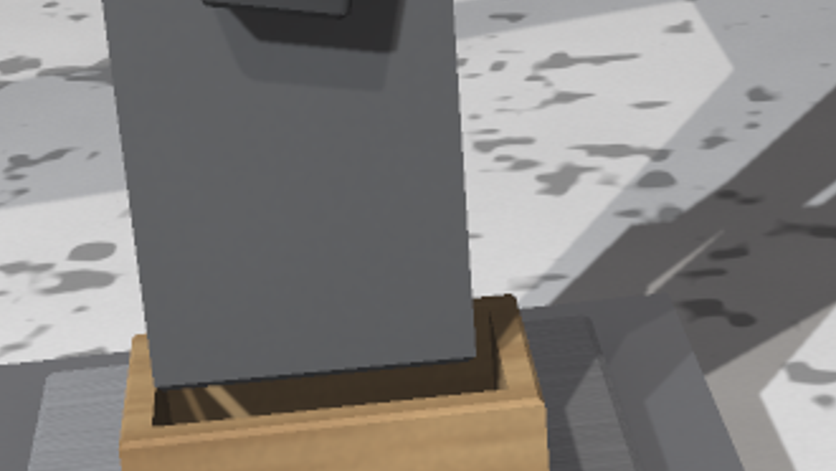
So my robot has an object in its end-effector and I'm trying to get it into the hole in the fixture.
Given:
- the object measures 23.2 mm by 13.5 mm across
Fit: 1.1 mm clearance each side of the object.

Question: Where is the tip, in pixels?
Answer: [313, 345]

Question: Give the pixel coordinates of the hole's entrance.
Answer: [326, 364]

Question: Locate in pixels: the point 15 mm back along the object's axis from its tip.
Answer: [294, 149]

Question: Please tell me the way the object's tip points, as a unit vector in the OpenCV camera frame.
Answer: [0.10, 0.89, 0.45]

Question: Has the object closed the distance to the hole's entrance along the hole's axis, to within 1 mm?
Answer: yes

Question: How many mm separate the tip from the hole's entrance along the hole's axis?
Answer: 0.5 mm

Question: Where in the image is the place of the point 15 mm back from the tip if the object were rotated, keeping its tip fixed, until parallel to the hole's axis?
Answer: [291, 152]

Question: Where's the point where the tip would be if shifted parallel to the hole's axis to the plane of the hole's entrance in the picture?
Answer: [314, 352]

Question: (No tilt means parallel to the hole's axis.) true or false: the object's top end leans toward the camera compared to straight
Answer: false

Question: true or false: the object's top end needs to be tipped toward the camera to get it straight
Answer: true

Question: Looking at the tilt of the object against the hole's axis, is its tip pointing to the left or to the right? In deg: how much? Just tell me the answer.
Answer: 1° left

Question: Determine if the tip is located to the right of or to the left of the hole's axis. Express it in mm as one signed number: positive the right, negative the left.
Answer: -0.8

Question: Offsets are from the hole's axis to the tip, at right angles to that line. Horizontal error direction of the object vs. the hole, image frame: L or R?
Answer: L

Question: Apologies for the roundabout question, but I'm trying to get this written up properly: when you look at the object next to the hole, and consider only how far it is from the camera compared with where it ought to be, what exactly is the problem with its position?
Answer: It's too far from the camera

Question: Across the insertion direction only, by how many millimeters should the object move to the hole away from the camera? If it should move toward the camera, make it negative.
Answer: -2.5 mm
